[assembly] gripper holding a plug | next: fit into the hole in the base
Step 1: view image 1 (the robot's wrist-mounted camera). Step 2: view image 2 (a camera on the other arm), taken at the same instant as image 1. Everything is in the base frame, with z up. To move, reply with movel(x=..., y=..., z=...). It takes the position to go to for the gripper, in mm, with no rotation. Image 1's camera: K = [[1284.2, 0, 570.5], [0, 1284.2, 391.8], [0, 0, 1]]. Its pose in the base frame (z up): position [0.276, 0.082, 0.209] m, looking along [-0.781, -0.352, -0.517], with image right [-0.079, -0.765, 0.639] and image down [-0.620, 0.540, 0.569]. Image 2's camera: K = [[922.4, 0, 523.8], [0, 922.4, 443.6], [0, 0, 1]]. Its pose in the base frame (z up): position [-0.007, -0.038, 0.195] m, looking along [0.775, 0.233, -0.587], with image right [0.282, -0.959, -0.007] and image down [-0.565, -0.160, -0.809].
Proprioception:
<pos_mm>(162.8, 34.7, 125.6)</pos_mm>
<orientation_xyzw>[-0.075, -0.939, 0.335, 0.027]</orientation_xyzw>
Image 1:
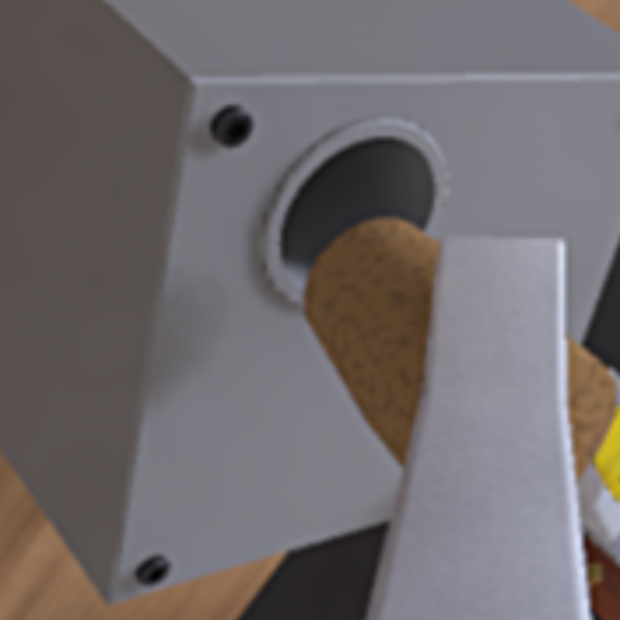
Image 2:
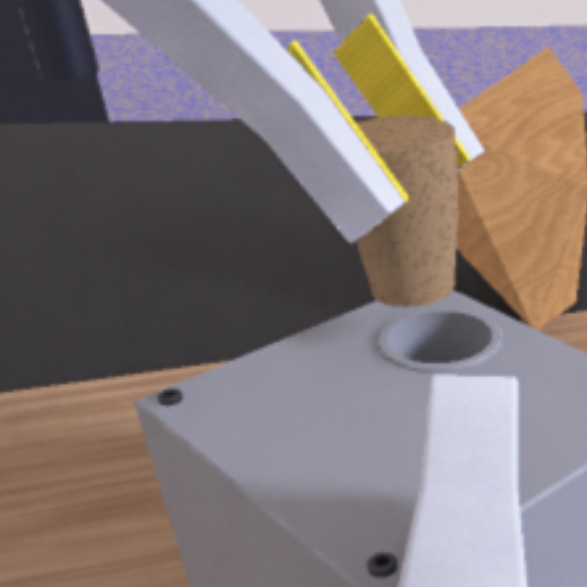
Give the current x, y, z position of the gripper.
(162.8, 34.7, 125.6)
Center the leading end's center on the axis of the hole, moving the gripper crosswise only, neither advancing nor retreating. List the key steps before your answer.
Now at (162.8, 34.7, 125.6)
Move by (-0.9, -5.9, 0.0)
x: 162.8 - 0.9 = 161.9
y: 34.7 - 5.9 = 28.8
z: 125.6 + 0.0 = 125.6
Answer: movel(x=161.9, y=28.8, z=125.6)
